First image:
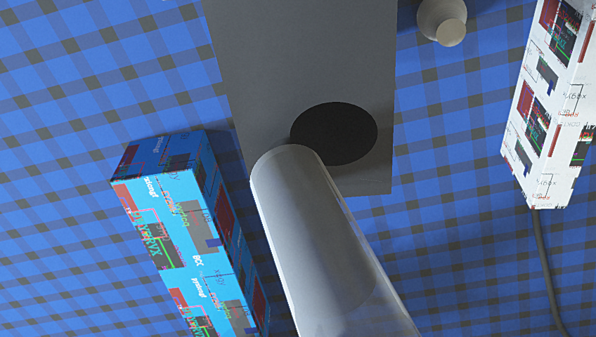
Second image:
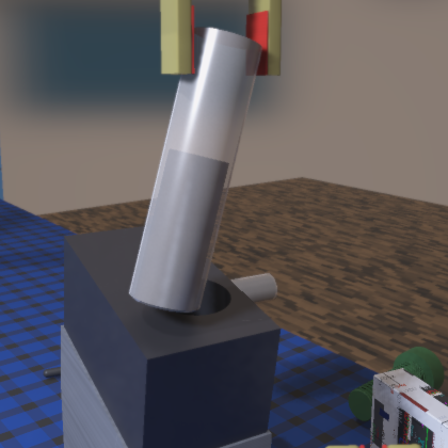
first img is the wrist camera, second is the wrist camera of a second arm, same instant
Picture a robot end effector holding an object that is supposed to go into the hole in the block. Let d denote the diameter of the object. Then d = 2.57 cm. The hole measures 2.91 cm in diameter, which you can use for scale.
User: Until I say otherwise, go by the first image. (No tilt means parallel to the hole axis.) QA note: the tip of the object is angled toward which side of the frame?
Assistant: Left

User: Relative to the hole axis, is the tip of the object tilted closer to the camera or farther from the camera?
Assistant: farther

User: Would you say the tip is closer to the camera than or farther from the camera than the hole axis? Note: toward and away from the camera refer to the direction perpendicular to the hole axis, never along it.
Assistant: farther

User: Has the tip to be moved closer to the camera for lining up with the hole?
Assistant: yes

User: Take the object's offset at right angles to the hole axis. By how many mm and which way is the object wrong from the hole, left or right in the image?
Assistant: 16.1 mm left

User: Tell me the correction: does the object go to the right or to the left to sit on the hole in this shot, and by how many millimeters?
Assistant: To the right, 16.1 millimeters
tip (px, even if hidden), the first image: (286, 175)
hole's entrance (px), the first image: (333, 136)
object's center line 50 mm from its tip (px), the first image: (332, 278)
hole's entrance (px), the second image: (193, 295)
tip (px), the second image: (164, 302)
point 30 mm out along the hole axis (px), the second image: (199, 224)
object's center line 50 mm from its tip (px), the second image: (196, 165)
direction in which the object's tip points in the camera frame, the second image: [-0.23, 0.97, 0.02]
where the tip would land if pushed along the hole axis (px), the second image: (163, 317)
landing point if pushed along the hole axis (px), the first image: (286, 162)

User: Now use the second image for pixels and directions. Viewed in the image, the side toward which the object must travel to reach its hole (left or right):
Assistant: Right

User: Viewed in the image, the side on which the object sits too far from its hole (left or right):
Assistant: Left

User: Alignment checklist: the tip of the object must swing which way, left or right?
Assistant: right
